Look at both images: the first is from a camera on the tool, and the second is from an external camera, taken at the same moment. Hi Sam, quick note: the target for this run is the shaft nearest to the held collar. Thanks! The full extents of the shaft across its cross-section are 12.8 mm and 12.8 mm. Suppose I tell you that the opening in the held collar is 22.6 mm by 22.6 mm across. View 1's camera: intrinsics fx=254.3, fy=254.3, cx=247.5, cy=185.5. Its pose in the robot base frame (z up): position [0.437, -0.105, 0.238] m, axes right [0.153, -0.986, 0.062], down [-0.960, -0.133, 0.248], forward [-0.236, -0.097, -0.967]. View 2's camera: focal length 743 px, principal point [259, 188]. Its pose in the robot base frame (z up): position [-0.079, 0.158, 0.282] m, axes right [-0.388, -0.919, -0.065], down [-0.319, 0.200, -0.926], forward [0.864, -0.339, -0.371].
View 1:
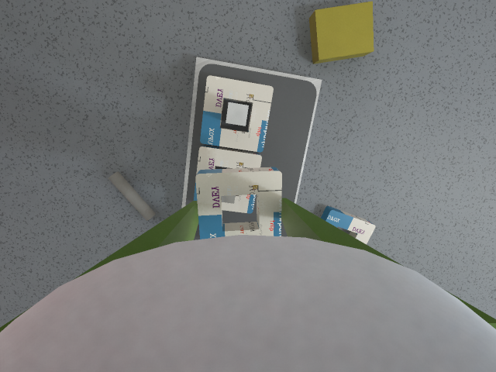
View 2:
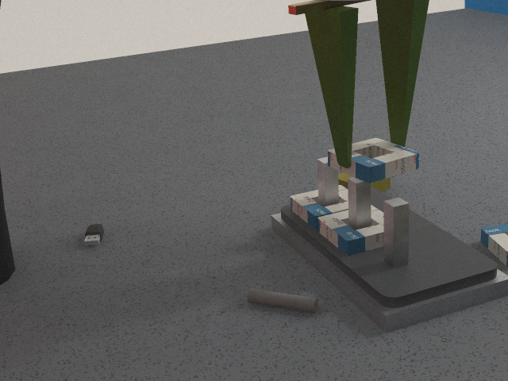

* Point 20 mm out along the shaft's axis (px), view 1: [225, 202]
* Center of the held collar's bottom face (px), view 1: [239, 206]
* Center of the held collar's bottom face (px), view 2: [372, 167]
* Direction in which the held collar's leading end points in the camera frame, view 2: [0.04, 0.93, 0.36]
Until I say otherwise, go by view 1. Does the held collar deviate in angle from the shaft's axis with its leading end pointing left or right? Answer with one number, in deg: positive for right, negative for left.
-1.3
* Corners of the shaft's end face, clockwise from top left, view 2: [347, 178], [362, 175], [370, 180], [356, 183]
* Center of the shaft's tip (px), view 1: [226, 193]
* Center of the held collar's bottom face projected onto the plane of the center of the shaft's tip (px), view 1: [238, 201]
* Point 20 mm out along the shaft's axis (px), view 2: [358, 154]
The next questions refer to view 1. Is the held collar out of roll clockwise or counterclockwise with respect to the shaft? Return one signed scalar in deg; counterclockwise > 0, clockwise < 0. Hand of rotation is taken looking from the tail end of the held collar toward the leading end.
10.0
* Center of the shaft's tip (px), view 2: [359, 179]
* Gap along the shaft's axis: 9 mm
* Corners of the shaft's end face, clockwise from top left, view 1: [217, 183], [236, 185], [234, 203], [215, 201]
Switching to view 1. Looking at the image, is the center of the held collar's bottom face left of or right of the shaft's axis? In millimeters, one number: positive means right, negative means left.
9
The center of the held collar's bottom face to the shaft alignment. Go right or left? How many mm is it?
Left, 9 mm
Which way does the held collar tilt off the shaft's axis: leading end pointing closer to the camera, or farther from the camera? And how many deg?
Closer, 0.1°
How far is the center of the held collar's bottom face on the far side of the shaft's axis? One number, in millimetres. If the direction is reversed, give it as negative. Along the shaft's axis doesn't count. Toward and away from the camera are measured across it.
6
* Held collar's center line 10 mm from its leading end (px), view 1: [240, 211]
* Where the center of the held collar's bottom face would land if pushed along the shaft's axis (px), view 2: [372, 178]
